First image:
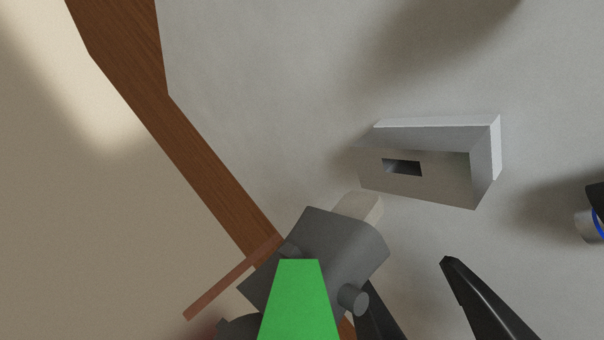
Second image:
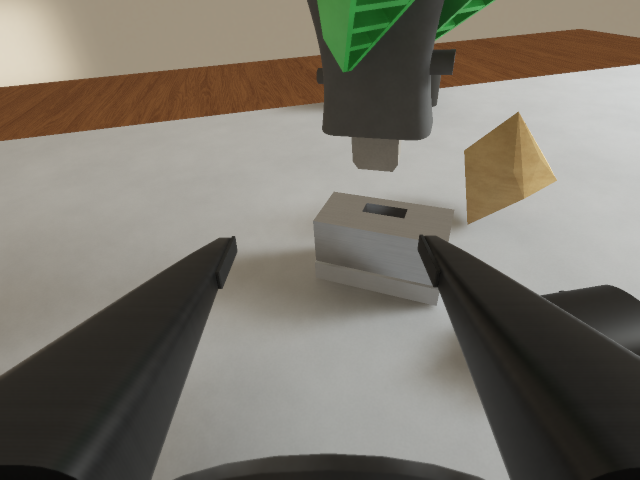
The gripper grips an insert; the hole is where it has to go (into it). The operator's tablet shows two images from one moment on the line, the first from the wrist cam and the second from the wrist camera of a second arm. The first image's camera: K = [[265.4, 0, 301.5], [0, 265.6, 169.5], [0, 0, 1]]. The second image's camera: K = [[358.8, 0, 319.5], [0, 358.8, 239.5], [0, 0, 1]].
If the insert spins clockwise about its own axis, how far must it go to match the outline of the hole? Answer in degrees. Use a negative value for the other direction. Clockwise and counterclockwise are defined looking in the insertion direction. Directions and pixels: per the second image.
3
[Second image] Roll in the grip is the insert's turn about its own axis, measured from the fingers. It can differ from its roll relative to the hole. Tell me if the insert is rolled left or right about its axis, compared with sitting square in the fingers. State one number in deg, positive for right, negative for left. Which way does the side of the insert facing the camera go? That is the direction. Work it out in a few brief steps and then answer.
Across its tip, its midline runs from (359, 165) to (393, 168)
Square in the fingers, that would run from (364, 160) to (389, 173)
So it's rolled about 32° right
Answer: 32
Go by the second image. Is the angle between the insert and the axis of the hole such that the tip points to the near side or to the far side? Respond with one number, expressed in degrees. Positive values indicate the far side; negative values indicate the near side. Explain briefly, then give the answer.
If it were straight, the insert would be seen about 64° from end-on
It's seen about 55° from end-on
Its back end leans 64 - 55 = 9° to the near side, so its tip points to the far side
Answer: 9
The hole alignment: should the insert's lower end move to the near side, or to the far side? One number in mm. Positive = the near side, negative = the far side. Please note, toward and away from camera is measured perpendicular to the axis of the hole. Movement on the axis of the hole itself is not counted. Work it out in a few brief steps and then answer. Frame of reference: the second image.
The second image: tip at (376, 166), hole at (384, 210)
The first image: tip at (367, 196), hole at (400, 166)
Let g be the gap along the axis, d the offset away from the second image's camera, and s the offset to the right in the second image
s ≈ -4.4 mm
In the second image it looks 17.0 mm out along the axis: 0.84 g + 0.54 d + 0.01 s = 17.0
In the first image it looks -1.0 mm across the axis (right is positive): -0.84 d + 0.53 s = -1.0
Solving: g = 21.3 mm, d = -1.6 mm
Answer: -1.6
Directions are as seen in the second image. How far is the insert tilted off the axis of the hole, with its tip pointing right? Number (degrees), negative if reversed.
2
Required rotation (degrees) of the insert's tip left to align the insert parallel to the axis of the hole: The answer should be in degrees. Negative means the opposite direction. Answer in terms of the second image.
2
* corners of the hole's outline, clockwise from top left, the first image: (381, 158), (419, 161), (422, 176), (384, 171)
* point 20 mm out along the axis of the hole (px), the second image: (387, 167)
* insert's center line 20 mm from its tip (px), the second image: (376, 119)
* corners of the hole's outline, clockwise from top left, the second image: (366, 202), (407, 209), (404, 218), (362, 211)
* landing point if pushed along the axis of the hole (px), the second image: (374, 211)
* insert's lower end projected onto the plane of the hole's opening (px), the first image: (394, 170)
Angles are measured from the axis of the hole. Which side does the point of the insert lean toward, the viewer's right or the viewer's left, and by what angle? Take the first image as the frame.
The viewer's left, 7°
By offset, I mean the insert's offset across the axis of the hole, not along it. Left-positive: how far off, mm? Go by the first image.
1.0 mm
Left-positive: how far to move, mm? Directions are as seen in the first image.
-1.0 mm
